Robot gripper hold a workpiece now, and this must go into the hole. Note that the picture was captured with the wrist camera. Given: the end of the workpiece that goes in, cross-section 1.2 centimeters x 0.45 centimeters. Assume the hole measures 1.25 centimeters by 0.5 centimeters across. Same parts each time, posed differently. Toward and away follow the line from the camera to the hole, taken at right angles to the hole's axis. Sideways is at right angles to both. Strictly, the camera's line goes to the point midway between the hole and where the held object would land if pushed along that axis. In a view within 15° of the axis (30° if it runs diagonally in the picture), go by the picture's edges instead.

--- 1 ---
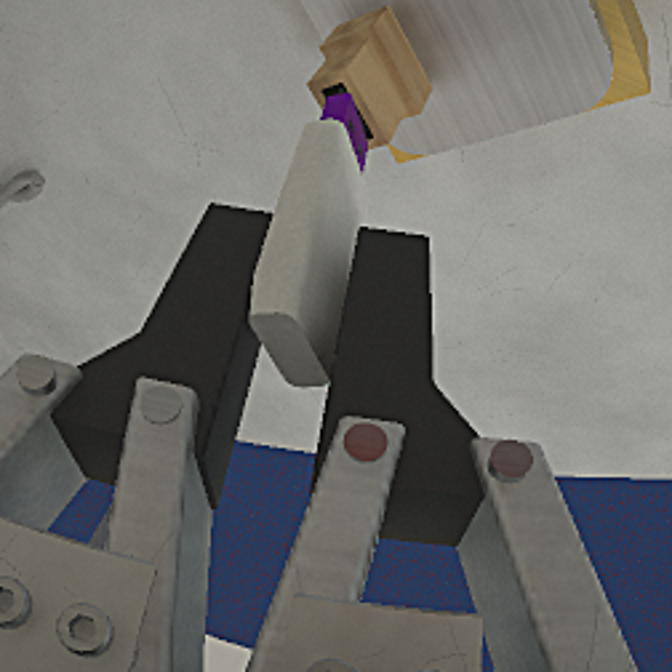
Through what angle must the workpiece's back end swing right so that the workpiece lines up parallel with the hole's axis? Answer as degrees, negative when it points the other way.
-11

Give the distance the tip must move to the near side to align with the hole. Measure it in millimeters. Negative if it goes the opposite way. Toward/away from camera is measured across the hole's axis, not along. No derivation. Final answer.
-1

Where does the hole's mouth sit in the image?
x=347, y=114

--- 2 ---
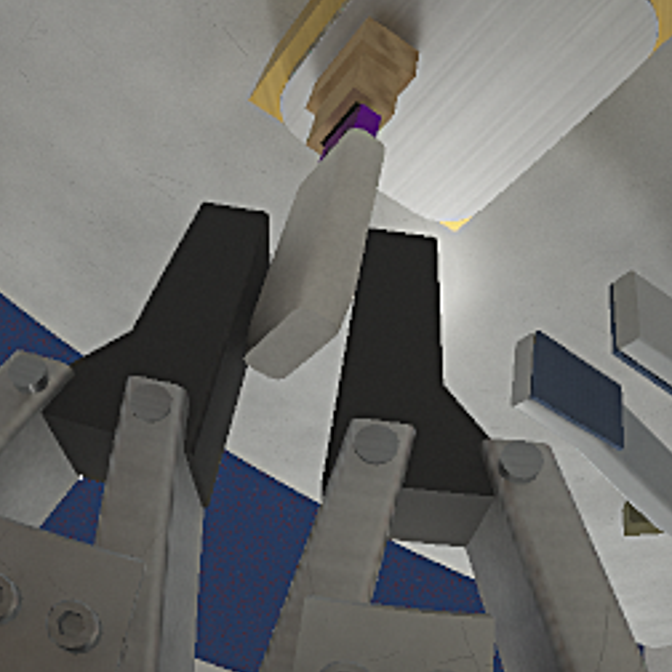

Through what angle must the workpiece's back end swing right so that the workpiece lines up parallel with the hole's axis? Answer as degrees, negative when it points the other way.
1

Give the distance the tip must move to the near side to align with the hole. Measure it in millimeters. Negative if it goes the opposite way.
-2

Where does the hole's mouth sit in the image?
x=348, y=130

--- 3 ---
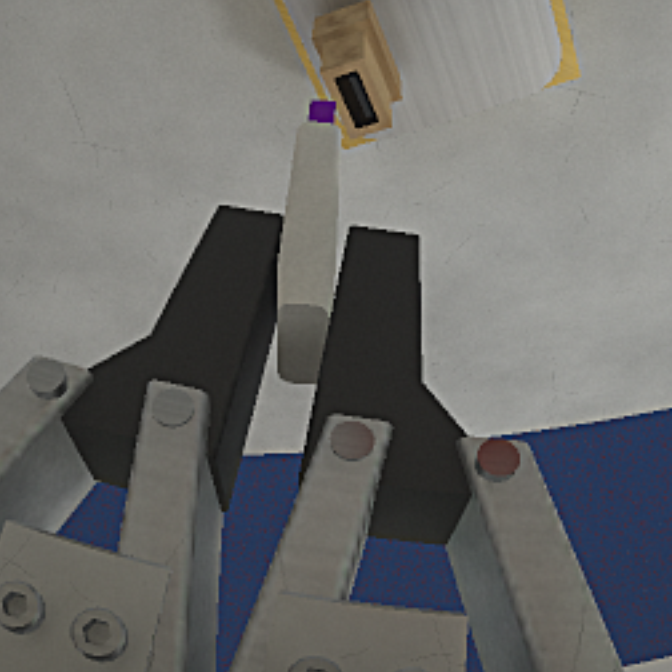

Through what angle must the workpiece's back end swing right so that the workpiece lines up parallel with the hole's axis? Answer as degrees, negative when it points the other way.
0

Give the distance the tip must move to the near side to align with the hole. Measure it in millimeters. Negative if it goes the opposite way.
-1

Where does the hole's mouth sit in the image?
x=356, y=100

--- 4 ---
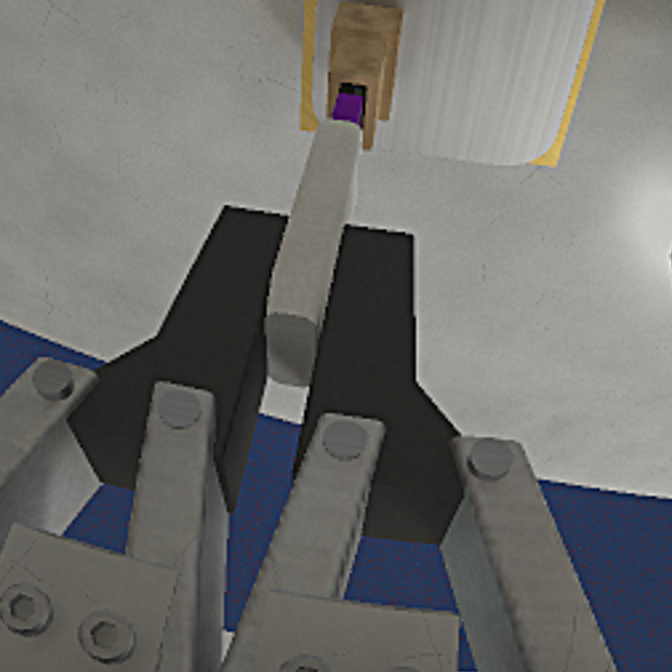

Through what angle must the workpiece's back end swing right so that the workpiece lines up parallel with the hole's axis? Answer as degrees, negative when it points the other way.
0

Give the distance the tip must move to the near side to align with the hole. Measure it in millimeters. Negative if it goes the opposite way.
0

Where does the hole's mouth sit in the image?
x=351, y=112

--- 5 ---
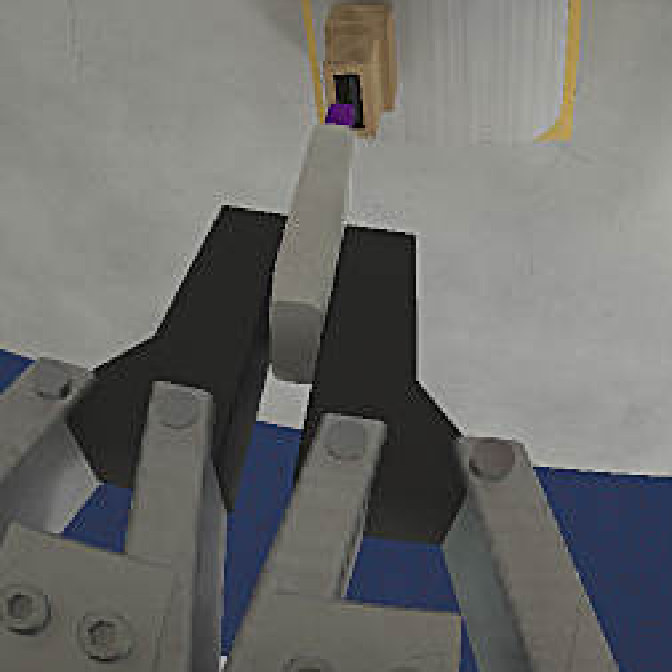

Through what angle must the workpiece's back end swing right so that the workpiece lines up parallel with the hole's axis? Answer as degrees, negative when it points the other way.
-2

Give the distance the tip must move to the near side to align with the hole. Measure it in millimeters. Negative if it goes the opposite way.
0

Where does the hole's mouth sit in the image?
x=349, y=102

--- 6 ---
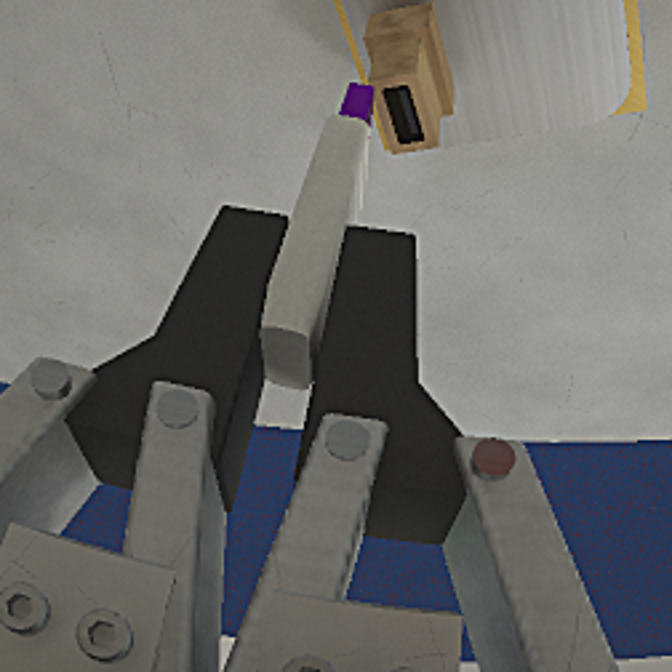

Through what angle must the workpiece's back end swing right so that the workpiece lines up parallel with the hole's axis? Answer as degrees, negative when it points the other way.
3

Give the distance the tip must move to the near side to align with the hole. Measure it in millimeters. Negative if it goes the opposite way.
-1

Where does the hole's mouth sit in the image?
x=403, y=115

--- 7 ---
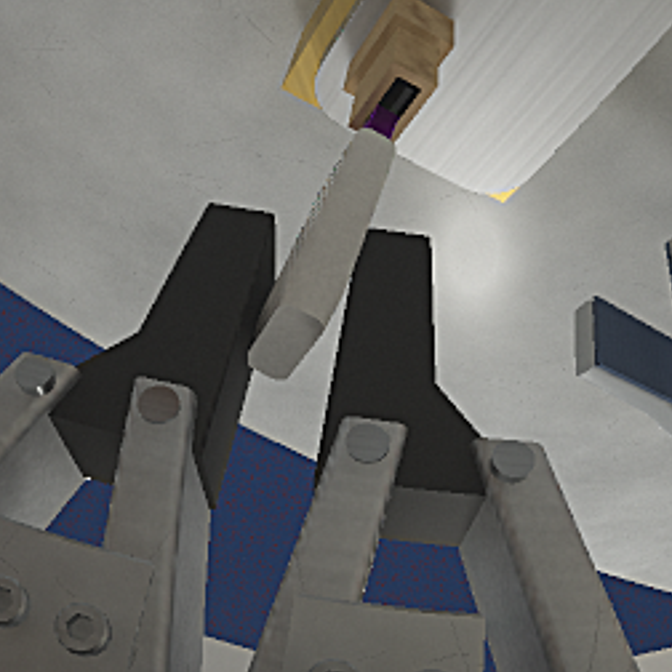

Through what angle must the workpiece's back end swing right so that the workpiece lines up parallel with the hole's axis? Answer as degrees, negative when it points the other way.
8

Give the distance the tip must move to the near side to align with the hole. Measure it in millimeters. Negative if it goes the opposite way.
5

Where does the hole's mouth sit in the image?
x=391, y=107
